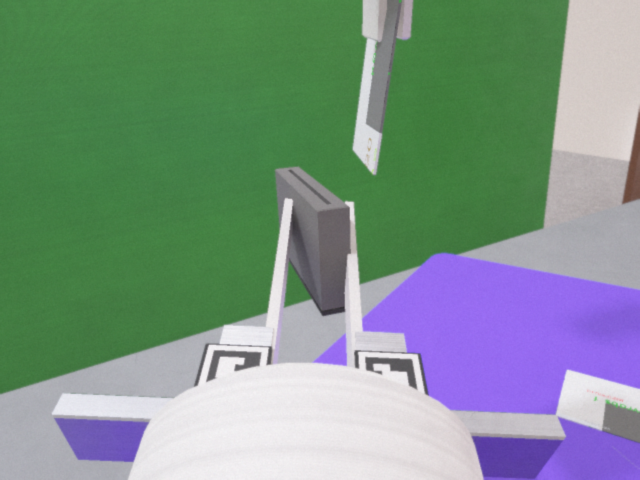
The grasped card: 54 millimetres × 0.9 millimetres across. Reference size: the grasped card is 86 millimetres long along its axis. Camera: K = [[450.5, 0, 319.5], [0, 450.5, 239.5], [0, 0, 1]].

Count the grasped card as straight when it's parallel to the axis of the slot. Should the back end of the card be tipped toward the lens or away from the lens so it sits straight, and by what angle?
Toward the lens, 2.0°
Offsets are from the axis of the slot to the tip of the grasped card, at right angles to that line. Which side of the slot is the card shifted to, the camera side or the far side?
The far side, 12.4 mm.
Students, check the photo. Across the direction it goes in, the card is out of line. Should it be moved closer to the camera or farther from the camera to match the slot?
Closer
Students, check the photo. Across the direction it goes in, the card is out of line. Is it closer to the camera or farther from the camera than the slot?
Farther
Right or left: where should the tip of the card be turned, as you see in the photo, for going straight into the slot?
right
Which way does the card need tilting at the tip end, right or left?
Right
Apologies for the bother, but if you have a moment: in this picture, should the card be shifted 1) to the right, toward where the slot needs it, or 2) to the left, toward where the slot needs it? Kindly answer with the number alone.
2
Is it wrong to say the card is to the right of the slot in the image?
No
